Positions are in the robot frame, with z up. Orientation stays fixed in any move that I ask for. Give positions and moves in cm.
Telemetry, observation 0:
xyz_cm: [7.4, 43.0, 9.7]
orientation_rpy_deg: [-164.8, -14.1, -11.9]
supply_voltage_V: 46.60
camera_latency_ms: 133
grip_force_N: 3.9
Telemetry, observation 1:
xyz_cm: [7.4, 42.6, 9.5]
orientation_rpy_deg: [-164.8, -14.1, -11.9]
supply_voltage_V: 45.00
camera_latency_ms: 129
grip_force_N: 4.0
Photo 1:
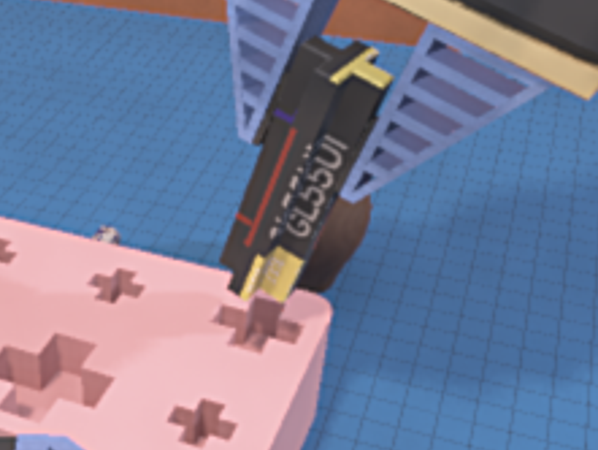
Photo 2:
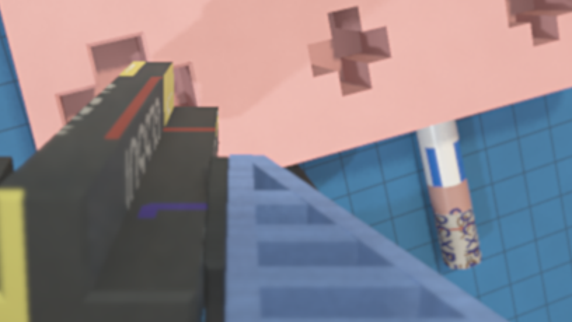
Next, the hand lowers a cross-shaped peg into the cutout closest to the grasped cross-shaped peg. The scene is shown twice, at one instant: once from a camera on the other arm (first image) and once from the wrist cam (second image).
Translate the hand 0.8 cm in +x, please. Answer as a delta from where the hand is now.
[0.8, 0.0, 0.0]
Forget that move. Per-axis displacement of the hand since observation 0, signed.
[0.0, -0.4, -0.2]
